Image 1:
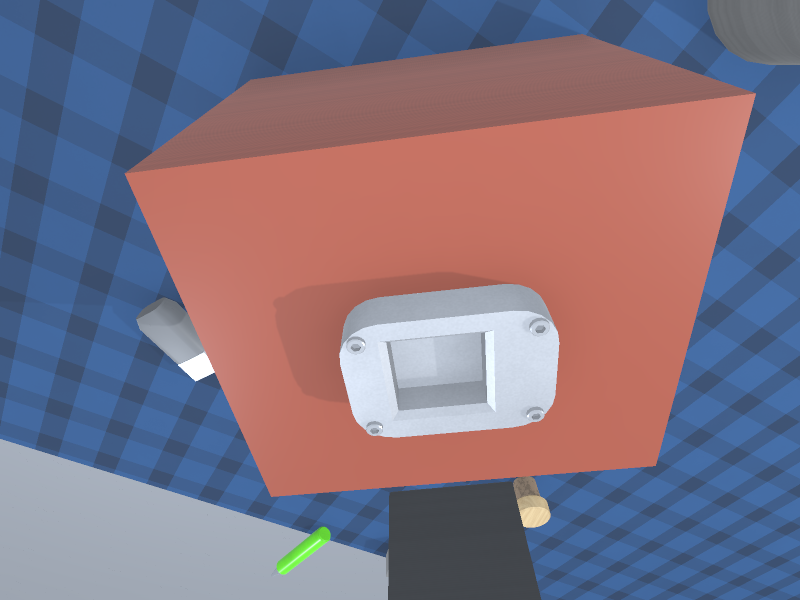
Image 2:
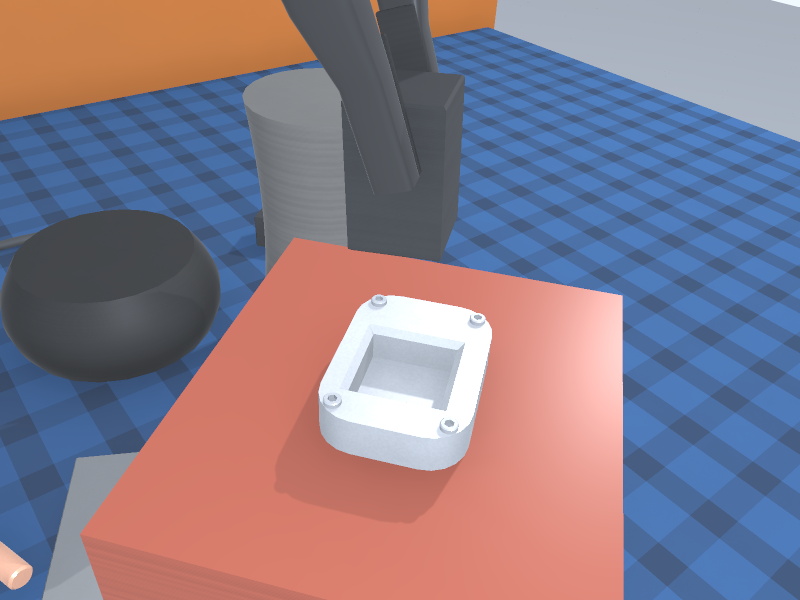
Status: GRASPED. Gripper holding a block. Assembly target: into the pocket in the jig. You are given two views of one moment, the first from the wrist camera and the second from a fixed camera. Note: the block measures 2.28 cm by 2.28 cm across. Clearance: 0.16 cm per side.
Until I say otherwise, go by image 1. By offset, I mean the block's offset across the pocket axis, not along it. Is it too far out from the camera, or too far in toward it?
Too far in toward the camera, 2.4 mm.
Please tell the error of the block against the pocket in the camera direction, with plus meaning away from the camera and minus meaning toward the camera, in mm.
-2.4 mm
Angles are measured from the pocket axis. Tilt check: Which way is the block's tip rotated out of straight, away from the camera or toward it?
The tip is rotated 3° away from the camera.
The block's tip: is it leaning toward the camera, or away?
away
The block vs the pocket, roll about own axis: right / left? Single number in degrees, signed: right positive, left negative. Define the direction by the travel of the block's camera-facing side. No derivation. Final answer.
0
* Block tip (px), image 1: [454, 521]
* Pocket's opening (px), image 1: [439, 378]
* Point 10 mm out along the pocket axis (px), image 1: [442, 405]
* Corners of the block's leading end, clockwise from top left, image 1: [393, 491], [508, 481], [508, 549], [406, 557]
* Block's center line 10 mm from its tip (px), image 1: [459, 572]
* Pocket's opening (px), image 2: [405, 364]
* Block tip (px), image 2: [404, 233]
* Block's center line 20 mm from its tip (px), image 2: [405, 160]
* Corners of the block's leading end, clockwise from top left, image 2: [375, 209], [454, 219], [437, 261], [351, 249]
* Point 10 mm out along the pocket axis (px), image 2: [407, 337]
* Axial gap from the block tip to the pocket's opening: 43.3 mm
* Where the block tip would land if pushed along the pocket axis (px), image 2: [397, 362]
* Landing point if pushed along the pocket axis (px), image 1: [438, 372]
